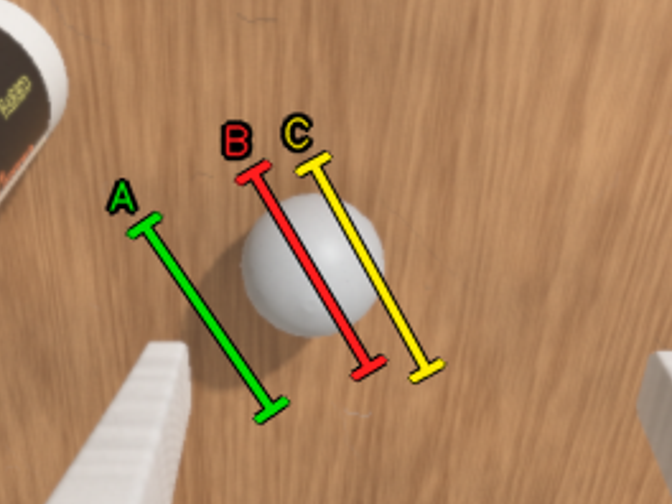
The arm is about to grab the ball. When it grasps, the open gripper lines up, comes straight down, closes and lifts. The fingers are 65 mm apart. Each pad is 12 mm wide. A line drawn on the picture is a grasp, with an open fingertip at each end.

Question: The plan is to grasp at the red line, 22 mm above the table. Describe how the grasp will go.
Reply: It's held firmly, and lifts cleanly.
